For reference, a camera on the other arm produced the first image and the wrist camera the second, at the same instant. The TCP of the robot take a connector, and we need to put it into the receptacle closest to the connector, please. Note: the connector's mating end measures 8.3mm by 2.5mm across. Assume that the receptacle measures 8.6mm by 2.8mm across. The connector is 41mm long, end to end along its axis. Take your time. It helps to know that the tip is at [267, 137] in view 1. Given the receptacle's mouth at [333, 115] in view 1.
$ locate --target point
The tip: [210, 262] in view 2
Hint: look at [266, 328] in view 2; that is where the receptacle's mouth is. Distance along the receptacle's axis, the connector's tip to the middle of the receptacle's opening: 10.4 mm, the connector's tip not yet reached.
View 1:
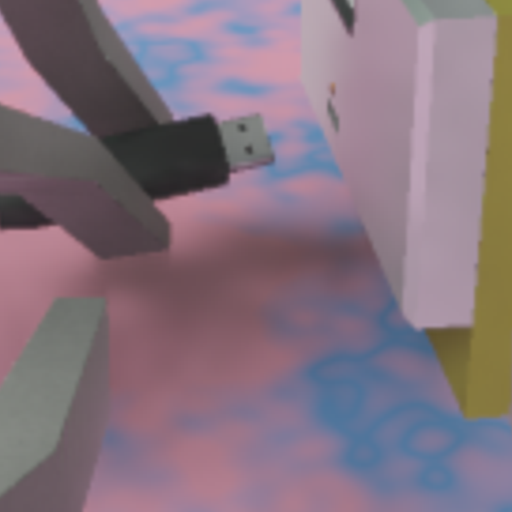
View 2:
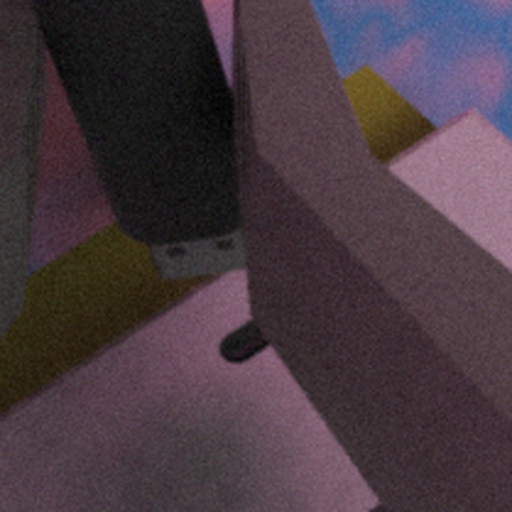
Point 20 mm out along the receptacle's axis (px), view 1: [199, 123]
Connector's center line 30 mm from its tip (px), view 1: [65, 183]
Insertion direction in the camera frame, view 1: [0.99, -0.06, 0.12]
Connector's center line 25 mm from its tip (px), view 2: [126, 29]
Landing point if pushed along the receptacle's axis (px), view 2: [220, 341]
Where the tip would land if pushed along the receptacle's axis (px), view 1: [337, 133]
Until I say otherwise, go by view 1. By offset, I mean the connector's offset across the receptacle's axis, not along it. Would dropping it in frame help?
No
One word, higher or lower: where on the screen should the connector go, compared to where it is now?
higher
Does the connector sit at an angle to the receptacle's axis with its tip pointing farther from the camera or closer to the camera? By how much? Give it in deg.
Farther, 1.4°
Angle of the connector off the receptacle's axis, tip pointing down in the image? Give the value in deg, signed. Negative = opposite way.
-9.3
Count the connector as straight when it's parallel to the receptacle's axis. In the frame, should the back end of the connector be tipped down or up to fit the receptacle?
up
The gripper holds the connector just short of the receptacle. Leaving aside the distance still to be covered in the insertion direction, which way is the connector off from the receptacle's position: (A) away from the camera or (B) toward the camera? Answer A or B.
B
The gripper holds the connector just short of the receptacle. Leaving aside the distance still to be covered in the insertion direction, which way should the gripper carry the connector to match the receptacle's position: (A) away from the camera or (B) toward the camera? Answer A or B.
A
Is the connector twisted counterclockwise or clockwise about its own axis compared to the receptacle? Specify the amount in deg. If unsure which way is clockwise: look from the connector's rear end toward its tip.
Clockwise, 35.7°
